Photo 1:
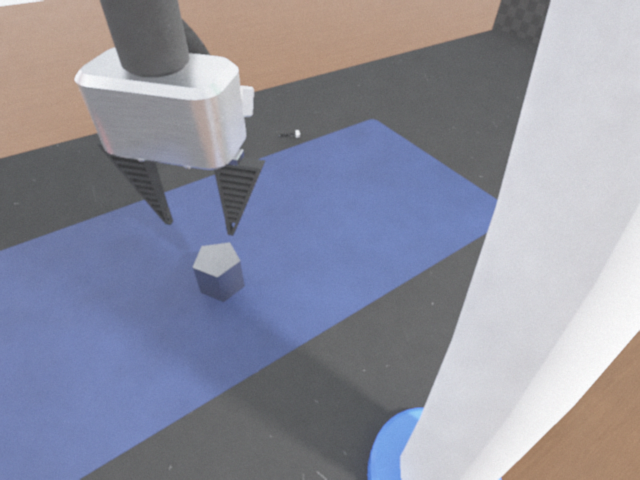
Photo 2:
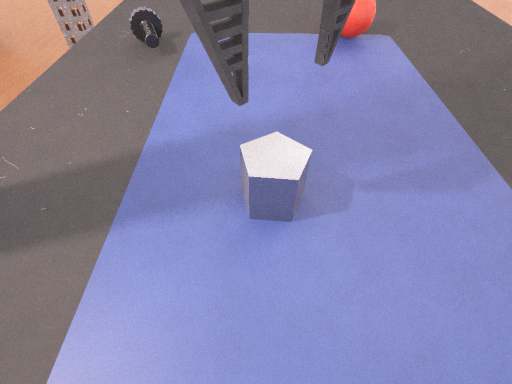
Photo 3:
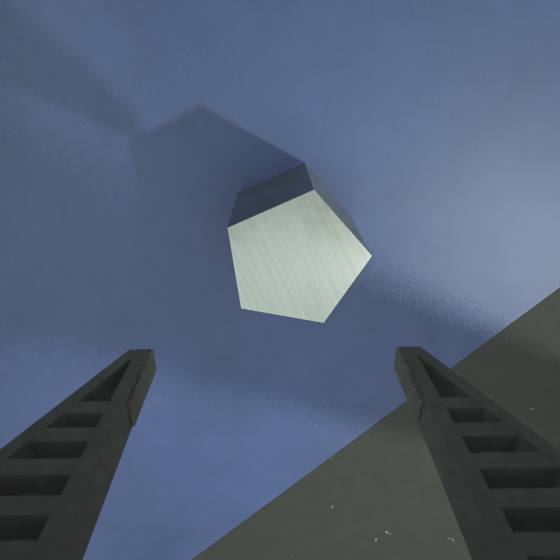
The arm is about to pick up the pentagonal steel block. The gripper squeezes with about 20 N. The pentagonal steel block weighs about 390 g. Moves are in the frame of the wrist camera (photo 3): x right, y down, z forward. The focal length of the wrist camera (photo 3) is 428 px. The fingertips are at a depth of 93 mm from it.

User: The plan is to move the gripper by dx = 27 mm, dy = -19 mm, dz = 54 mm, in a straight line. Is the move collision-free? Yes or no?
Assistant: No

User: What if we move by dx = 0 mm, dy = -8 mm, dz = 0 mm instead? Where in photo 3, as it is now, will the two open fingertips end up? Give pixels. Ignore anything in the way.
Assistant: [155, 323] and [394, 321]

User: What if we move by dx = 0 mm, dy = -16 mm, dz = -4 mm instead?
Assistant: [149, 287] and [400, 284]

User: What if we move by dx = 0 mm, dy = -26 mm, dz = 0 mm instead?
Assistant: [155, 240] and [394, 239]

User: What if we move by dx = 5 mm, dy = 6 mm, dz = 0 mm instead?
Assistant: [179, 388] and [419, 386]
